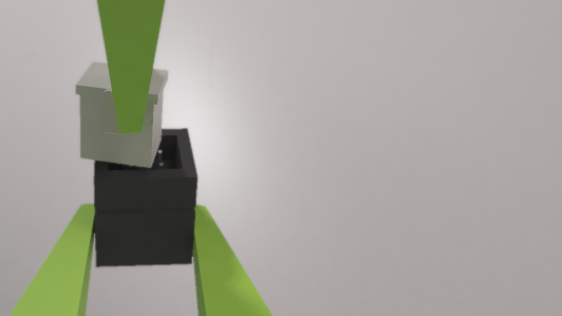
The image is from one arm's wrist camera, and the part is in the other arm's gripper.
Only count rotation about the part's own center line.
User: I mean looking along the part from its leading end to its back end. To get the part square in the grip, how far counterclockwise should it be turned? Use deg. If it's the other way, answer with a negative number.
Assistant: -15
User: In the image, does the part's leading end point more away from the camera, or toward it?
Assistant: Away
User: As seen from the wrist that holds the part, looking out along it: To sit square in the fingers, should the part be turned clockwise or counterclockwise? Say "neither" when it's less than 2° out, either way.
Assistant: Counterclockwise
